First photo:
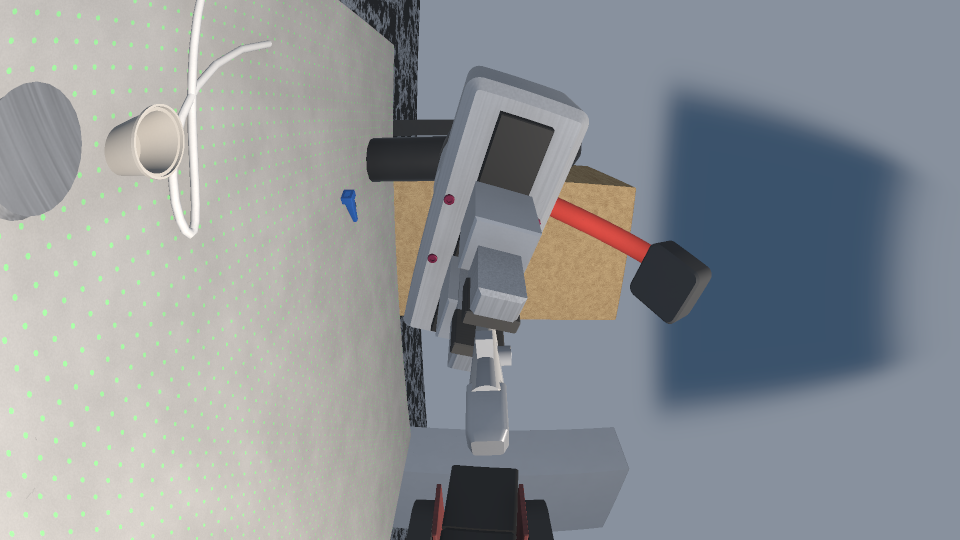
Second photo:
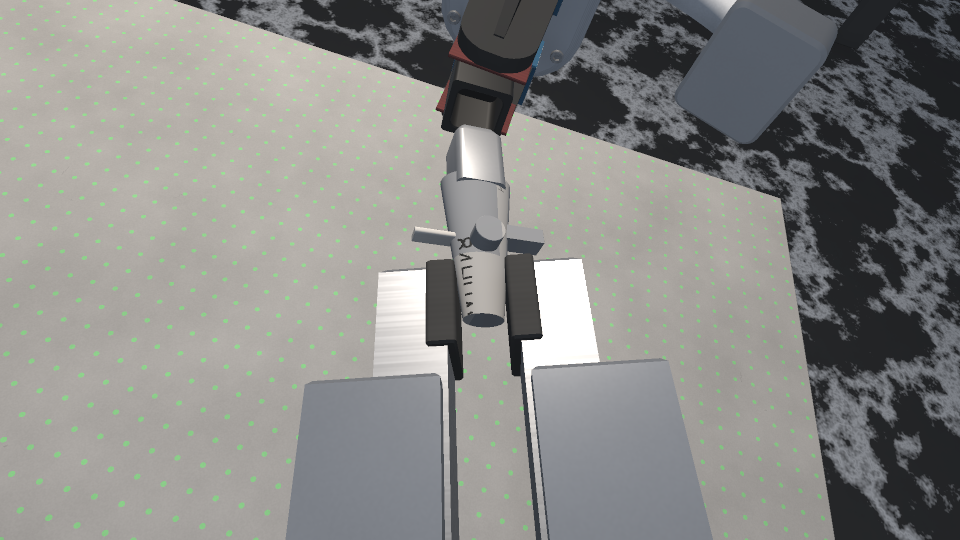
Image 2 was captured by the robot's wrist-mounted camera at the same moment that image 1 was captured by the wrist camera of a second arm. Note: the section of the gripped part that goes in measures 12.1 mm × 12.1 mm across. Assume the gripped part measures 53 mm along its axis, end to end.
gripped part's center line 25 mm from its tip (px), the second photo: (477, 215)
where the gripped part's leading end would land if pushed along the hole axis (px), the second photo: (476, 113)
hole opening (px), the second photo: (476, 113)
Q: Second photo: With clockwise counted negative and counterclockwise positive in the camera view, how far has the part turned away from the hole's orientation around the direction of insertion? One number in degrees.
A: -2°
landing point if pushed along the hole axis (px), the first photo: (484, 483)
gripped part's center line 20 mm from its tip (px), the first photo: (486, 392)
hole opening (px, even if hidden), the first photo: (485, 483)
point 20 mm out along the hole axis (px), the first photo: (490, 426)
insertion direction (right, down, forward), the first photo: [-0.09, 0.47, -0.88]
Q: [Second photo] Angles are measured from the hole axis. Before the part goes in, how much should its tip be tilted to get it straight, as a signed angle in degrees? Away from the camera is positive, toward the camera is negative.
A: +6°
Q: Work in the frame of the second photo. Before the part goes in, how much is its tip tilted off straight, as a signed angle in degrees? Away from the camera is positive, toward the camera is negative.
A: -6°
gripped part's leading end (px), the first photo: (487, 448)
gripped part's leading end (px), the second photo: (472, 139)
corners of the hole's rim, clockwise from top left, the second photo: (459, 87), (504, 100), (491, 136), (448, 125)
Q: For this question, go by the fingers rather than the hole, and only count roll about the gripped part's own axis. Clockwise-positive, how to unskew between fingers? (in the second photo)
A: -20°
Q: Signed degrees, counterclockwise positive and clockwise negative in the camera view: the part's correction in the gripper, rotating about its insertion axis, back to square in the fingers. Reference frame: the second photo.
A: 20°
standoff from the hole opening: 11.7 mm
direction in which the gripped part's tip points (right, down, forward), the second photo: [-0.05, -0.84, 0.54]
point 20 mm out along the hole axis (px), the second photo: (470, 160)
